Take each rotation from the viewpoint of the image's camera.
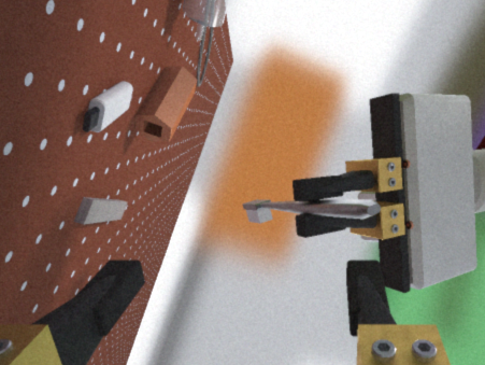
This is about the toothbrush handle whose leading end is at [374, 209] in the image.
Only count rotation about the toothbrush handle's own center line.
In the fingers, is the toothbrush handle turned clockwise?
No
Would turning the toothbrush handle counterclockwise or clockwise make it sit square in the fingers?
Clockwise
